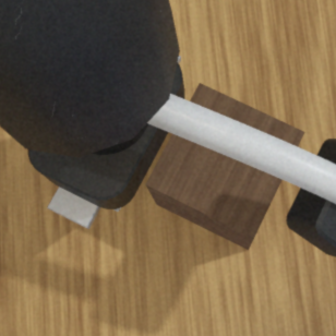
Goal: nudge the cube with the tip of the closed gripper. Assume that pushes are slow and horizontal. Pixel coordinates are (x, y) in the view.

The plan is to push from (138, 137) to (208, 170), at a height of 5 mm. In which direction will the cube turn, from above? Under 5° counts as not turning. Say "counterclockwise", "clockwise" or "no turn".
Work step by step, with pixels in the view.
In the view, it goes mostly right.
The center of mass is at (225, 171). Projected to the push's height, it's at (224, 180).
The push's line passes through the center of mass.
Pushing right, through the center of mass, slides it with almost no turn.
Answer: no turn
